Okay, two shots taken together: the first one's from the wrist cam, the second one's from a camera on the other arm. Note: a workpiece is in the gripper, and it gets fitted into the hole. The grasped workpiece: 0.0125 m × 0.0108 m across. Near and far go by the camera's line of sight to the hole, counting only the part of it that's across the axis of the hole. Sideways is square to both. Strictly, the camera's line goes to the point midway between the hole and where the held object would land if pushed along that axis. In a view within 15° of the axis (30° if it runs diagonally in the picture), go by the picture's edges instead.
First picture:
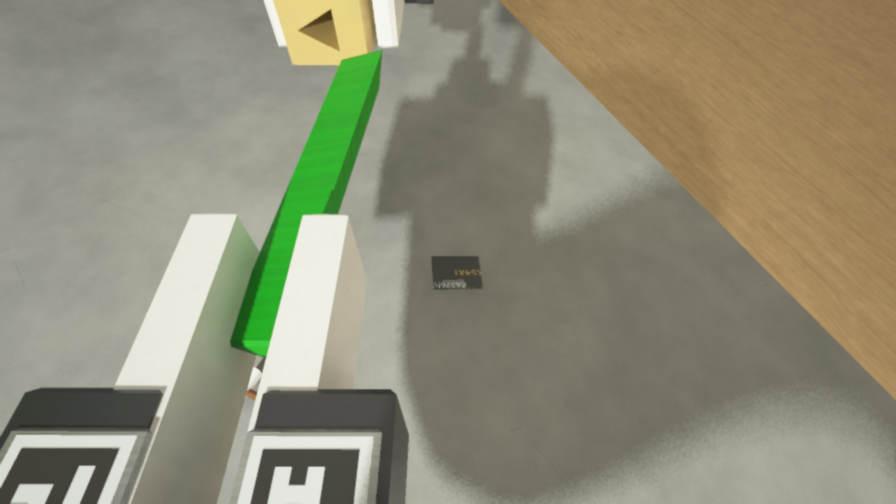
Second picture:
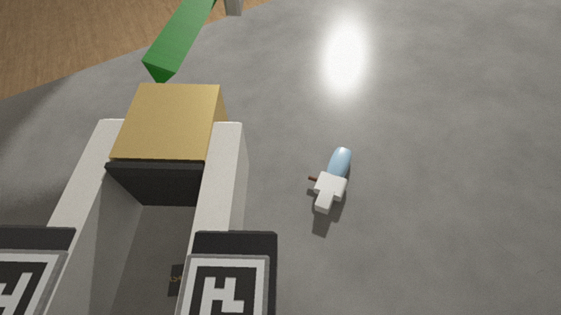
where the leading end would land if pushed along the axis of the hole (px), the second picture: [145, 108]
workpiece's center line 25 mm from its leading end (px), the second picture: [181, 37]
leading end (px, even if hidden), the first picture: [368, 64]
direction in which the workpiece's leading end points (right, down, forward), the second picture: [-0.13, 0.81, -0.57]
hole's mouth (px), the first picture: [323, 30]
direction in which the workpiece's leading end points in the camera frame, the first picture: [0.12, -0.83, 0.54]
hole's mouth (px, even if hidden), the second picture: [189, 108]
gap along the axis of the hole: 16.2 mm
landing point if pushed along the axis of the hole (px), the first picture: [374, 33]
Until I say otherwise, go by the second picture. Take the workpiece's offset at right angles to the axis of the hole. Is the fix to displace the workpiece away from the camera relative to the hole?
No
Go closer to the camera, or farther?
Closer.
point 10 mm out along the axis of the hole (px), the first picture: [316, 49]
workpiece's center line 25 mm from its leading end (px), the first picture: [345, 127]
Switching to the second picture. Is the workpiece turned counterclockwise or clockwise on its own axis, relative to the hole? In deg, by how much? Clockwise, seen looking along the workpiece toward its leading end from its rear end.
11.2° clockwise
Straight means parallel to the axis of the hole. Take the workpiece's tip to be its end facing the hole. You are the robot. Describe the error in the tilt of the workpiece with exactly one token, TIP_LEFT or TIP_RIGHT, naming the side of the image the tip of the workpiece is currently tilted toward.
TIP_LEFT
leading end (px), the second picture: [158, 75]
